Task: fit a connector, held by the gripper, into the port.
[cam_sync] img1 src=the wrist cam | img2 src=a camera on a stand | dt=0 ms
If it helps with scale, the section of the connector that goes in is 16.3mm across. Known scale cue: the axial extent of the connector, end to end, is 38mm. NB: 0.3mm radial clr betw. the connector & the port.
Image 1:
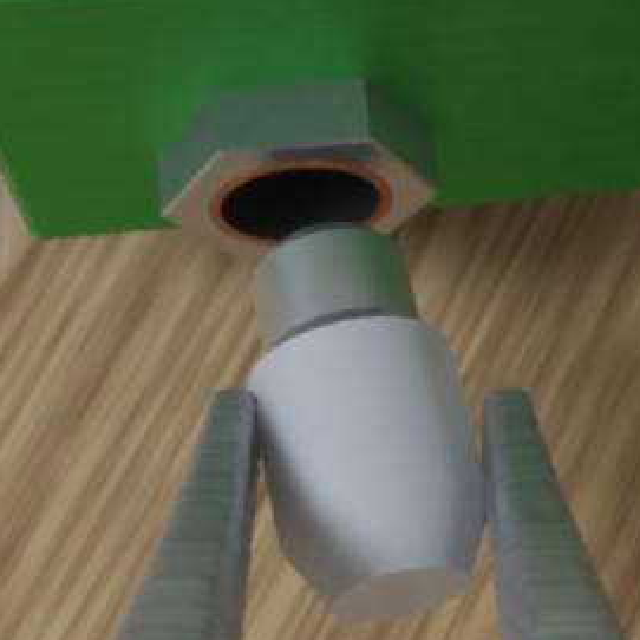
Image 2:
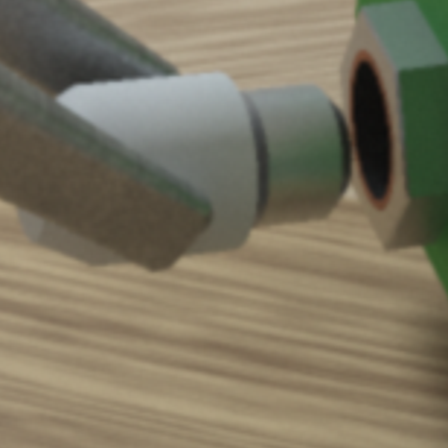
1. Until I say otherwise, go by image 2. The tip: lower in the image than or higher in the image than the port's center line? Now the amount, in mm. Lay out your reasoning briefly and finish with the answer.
Tip at (333, 150), port at (371, 130)
Gap along the axis ≈ 5.2 mm
Pushed straight in, it lands at (375, 144)
Its miss has a component of 14.1 px toward the bottom of the picture
Scale that way ≈ 8.41 px/mm
Offset = 14.1 / 8.41 = 1.7 mm
So: Lower, 1.7 mm

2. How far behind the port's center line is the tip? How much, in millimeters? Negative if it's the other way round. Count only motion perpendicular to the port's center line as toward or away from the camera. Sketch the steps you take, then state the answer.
Image 2: tip at (333, 150), port at (371, 130)
Image 1: tip at (323, 252), port at (300, 205)
Let g be the gap along the axis, d the offset away from image 2's camera, and s the offset downward in image 2
s ≈ 1.7 mm
In image 2 it looks 4.8 mm out along the axis: 0.97 g + 0.26 d = 4.8
In image 1 it looks 1.9 mm across the axis (right is positive): -0.82 d + 0.57 s = 1.9
Solving: g = 5.3 mm, d = -1.1 mm
So: -1.1

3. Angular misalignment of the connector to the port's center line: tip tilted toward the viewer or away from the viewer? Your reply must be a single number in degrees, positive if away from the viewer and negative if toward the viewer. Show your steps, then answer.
If it were straight, the connector would be seen about 76° from end-on
It's seen about 67° from end-on
Its tail end leans 76 - 67 = 9° toward the viewer, so its tip points away from the viewer
So: +9
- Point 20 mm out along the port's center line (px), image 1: (316, 385)
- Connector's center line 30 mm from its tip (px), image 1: (382, 514)
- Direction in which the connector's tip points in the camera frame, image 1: [-0.20, -0.90, 0.39]
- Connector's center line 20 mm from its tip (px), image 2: (177, 167)
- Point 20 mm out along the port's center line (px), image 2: (210, 152)
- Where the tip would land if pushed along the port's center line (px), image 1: (319, 207)
